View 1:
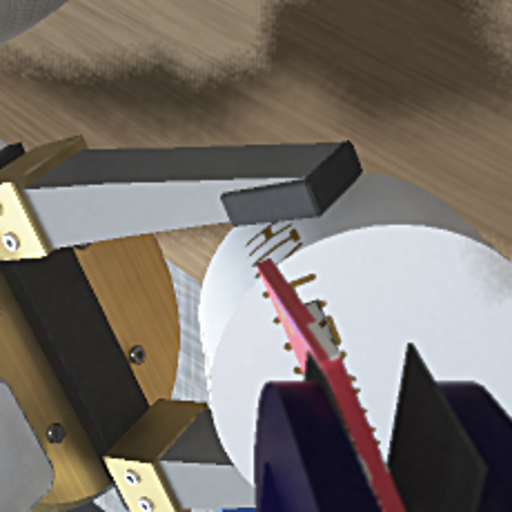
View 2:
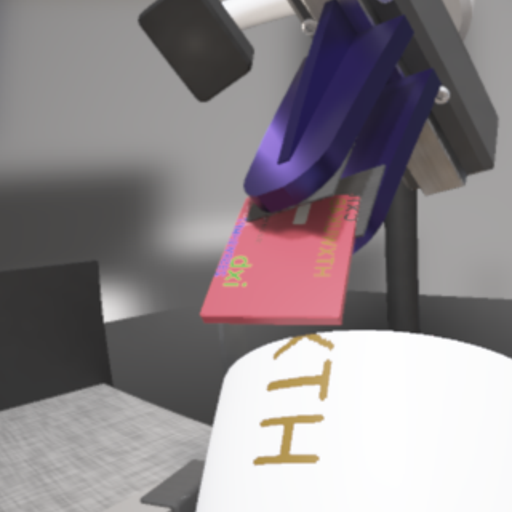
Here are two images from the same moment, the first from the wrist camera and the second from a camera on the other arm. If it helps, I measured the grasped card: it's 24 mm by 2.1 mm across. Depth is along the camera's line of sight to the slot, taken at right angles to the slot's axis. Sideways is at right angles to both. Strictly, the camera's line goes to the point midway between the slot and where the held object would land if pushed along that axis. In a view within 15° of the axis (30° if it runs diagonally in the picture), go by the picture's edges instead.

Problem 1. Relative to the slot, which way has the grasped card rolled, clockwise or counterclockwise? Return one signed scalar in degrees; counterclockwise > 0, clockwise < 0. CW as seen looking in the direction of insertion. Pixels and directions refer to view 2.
+1

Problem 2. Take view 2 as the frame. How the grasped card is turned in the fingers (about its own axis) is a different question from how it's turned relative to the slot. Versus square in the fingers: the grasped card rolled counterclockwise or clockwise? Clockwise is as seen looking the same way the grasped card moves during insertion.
Counterclockwise

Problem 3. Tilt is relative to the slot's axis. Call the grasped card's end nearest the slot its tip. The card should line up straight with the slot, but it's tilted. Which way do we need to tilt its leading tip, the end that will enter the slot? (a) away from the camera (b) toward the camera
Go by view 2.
a

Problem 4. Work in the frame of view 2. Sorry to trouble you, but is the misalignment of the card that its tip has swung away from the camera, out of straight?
No

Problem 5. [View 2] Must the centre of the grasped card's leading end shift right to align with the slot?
Yes
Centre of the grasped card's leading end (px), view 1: [295, 336]
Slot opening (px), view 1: [337, 368]
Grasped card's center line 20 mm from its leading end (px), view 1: [337, 403]
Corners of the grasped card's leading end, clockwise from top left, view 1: [255, 263], [270, 257], [333, 405], [319, 411]
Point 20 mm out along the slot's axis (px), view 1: [368, 439]
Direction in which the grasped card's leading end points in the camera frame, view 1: [-0.02, -0.29, 0.96]
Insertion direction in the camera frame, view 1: [0.05, -0.35, 0.94]
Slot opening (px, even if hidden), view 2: [348, 408]
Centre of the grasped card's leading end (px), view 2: [268, 320]
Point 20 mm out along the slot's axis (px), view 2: [361, 301]
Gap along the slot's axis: 13.0 mm
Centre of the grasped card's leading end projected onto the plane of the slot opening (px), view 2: [252, 392]
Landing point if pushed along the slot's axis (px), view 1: [281, 298]

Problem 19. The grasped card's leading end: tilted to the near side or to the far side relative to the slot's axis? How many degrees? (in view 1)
Far side, 1°
